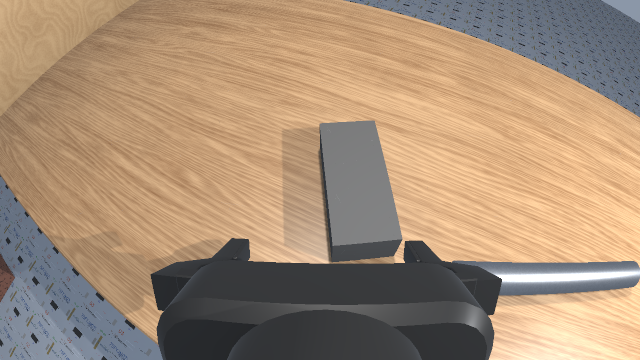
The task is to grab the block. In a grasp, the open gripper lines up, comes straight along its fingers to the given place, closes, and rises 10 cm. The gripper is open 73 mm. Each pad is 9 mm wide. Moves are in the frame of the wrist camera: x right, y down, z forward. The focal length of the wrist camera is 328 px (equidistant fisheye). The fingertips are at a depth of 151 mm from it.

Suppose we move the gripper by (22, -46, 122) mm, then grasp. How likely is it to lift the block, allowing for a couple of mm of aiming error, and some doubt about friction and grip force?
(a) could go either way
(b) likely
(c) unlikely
b

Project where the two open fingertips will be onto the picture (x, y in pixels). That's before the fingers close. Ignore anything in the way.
(306, 163) and (392, 164)

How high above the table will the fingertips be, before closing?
27 mm
